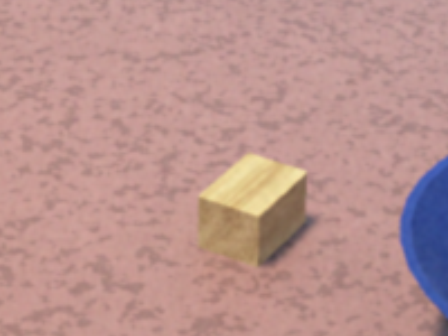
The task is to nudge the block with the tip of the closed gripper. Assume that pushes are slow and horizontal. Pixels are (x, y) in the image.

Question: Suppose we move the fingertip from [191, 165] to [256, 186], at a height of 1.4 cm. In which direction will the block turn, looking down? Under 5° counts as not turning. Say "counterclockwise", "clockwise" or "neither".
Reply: clockwise
